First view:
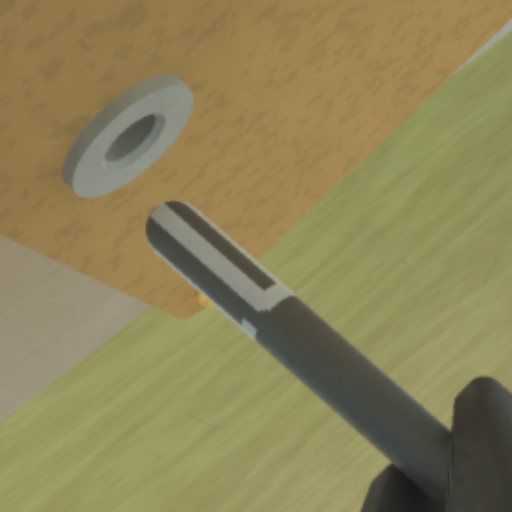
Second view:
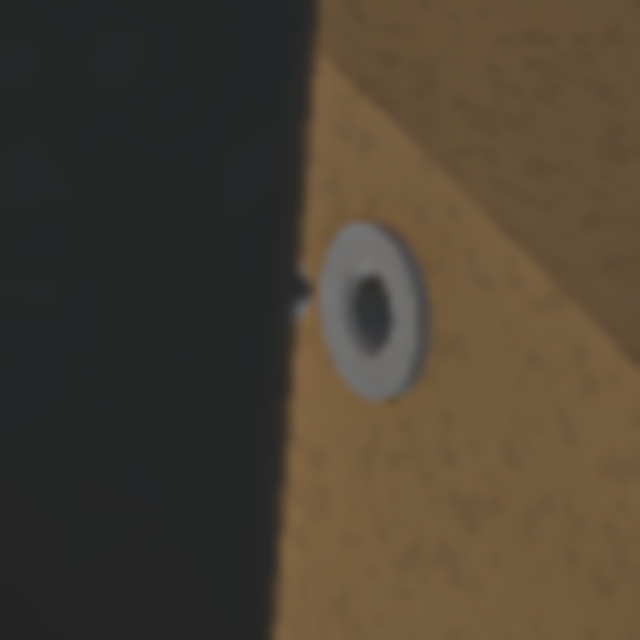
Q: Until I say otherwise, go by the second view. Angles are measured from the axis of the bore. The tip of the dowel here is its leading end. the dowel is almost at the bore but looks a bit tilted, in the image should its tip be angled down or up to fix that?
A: its tip should be angled down.
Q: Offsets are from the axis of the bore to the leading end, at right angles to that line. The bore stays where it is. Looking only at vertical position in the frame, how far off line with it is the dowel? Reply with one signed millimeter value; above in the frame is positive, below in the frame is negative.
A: +2.3 mm
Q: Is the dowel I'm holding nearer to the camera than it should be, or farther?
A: It's nearer than it should be.
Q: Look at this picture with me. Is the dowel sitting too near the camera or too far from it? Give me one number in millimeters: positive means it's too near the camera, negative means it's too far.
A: +0.9 mm
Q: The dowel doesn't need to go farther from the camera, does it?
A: Yes, it does.
